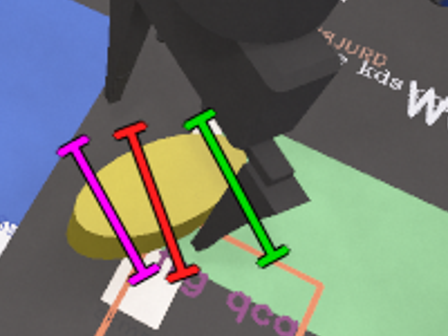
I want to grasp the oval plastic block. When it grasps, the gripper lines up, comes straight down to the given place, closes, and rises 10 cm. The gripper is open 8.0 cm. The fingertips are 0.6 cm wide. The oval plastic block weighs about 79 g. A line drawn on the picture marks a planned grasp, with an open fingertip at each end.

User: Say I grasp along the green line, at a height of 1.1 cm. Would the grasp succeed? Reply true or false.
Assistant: false
